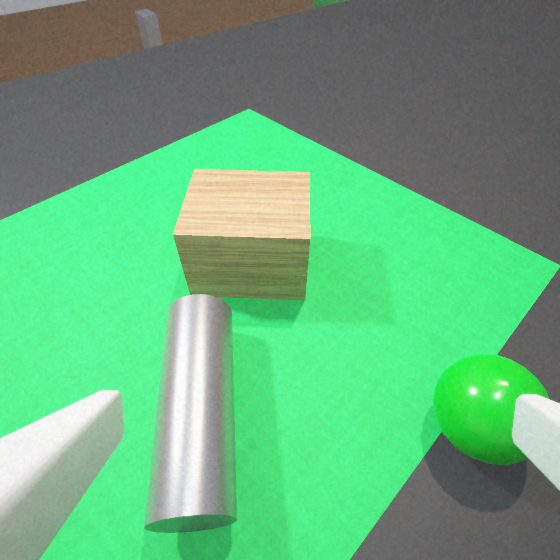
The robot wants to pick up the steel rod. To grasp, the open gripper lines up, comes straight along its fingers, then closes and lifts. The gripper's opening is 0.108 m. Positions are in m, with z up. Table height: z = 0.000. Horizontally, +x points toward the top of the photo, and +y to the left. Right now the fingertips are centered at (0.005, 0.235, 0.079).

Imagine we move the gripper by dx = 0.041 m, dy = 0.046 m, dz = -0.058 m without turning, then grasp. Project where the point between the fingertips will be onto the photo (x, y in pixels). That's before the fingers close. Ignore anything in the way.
(202, 376)

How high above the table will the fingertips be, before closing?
0.021 m

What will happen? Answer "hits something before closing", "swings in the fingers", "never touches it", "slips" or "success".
success
